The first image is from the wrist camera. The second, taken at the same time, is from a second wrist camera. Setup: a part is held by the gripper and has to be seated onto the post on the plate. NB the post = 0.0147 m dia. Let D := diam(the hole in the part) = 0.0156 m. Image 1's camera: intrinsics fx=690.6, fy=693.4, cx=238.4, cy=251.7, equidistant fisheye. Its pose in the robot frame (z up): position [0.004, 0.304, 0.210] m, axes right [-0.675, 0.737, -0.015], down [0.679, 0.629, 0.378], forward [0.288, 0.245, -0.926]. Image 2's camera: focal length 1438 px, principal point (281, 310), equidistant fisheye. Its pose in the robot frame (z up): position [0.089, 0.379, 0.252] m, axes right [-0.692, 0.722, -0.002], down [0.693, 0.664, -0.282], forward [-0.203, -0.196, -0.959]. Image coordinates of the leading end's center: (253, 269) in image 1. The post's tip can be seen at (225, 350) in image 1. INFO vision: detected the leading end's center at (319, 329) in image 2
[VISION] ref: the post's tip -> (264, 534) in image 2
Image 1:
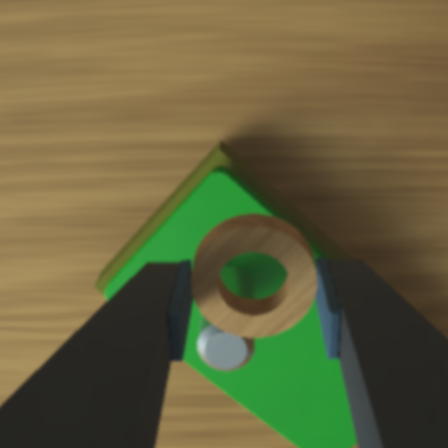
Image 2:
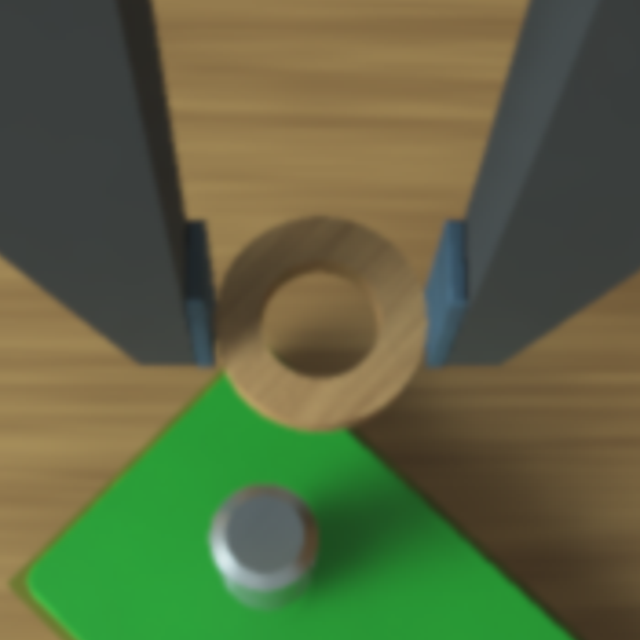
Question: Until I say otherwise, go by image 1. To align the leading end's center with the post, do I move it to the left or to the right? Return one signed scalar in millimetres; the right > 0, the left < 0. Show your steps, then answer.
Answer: Leading end at (253, 269), post at (225, 350)
Gap along the axis ≈ 9.1 mm
Pushed straight on, it lands at (253, 253)
Its miss has a component of 24.8 px to the right
Scale that way ≈ 4.09 px/mm
Offset = 24.8 / 4.09 = 6.1 mm
Answer: -6.1
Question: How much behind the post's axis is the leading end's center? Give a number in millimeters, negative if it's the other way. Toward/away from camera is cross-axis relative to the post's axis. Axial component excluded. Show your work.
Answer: Leading end at (253, 269), post at (225, 350)
Gap along the axis ≈ 9.1 mm
Pushed straight on, it lands at (253, 253)
Its miss has a component of 97.5 px toward the viewer
Scale that way ≈ 3.67 px/mm
Offset = 97.5 / 3.67 = 26.6 mm
Answer: -26.6
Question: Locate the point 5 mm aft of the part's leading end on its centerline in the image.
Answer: (254, 279)
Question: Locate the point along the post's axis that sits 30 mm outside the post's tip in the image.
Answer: (221, 420)
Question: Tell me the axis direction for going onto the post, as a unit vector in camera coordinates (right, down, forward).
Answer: [0.01, -0.38, 0.93]
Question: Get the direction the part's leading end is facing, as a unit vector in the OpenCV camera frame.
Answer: [0.02, -0.44, 0.90]
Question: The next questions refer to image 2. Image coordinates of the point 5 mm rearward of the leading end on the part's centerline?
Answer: (320, 322)
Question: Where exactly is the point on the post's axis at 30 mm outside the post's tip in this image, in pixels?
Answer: (260, 500)
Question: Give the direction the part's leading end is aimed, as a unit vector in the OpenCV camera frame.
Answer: [0.01, 0.21, 0.98]
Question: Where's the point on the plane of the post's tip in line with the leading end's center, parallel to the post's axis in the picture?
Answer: (318, 347)
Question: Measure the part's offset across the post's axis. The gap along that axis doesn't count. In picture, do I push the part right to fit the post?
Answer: No
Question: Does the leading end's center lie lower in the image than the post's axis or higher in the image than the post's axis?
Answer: higher
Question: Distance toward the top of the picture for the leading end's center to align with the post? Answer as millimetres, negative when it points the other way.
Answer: -26.2
